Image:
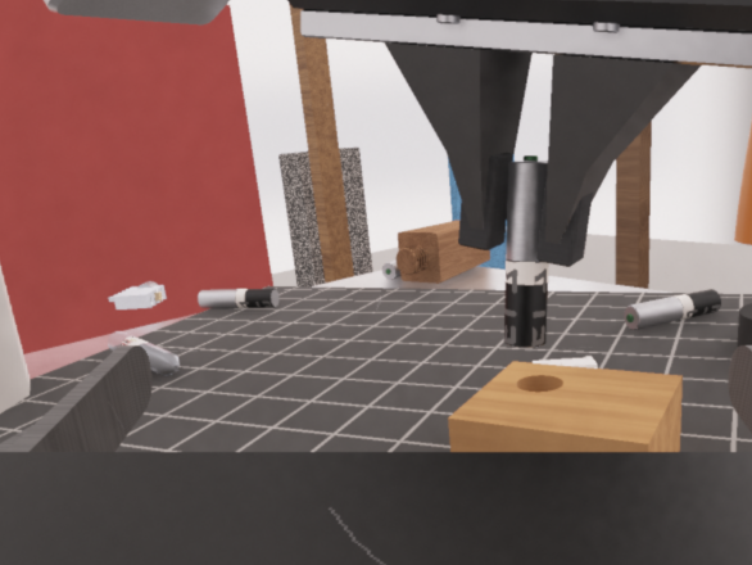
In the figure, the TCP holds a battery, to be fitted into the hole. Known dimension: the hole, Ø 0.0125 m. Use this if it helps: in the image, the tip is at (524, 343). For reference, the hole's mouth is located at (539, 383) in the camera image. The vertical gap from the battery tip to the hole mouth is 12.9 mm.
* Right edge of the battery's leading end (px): (545, 343)
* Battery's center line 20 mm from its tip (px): (527, 263)
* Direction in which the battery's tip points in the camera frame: [0.00, 0.96, 0.26]
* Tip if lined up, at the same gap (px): (538, 336)
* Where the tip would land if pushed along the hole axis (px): (526, 391)

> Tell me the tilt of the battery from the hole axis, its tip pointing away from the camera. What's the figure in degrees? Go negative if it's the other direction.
-4

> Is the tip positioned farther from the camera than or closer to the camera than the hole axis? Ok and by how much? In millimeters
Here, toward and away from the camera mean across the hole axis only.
5.3 mm closer

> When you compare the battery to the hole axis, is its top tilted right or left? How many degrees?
4° right

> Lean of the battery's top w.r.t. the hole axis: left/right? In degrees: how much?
4° right

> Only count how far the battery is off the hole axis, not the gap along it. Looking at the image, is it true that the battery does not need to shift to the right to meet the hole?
No
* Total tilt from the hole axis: 6°
